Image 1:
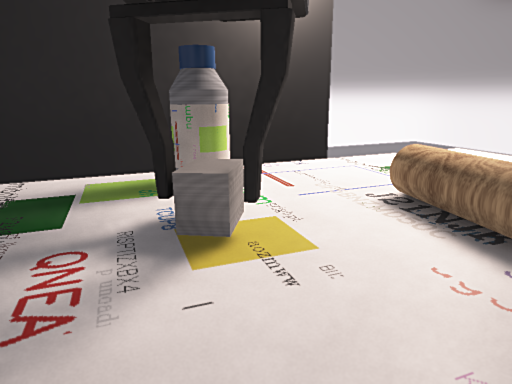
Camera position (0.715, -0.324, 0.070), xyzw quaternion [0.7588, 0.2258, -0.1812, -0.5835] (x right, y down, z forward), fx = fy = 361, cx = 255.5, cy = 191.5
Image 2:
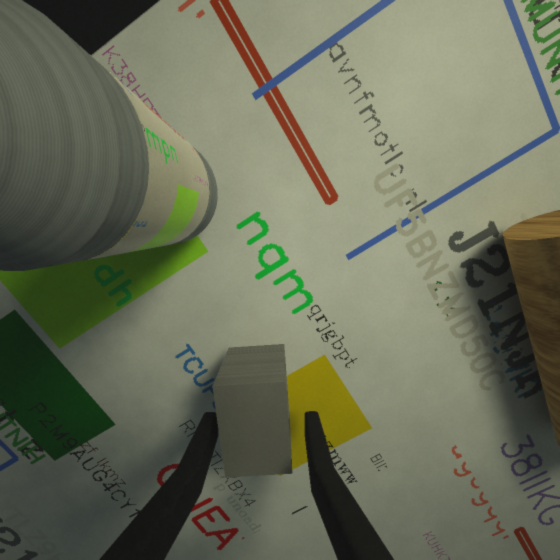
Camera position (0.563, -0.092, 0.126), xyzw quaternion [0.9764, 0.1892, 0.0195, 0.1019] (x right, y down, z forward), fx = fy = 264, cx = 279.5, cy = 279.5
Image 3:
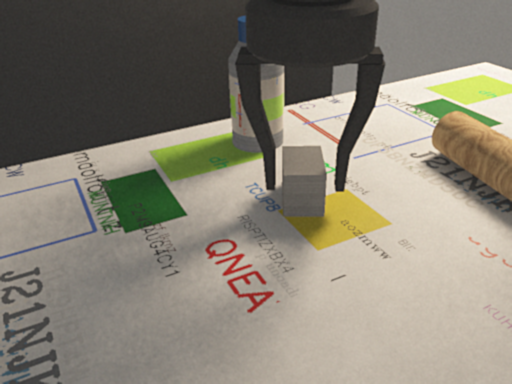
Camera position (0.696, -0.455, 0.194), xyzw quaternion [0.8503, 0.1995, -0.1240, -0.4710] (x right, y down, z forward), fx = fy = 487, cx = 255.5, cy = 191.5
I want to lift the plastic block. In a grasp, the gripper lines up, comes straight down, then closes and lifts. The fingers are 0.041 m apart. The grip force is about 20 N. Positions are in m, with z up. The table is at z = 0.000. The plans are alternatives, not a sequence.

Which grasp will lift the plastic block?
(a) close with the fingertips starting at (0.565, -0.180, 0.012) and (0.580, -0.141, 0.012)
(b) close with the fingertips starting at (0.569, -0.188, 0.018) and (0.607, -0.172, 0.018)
(b)
